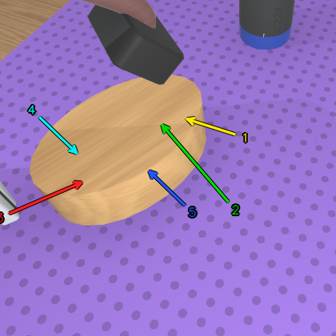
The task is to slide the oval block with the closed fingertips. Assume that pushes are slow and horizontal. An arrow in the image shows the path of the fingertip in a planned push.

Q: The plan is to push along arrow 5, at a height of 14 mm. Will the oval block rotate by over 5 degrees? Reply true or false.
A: false
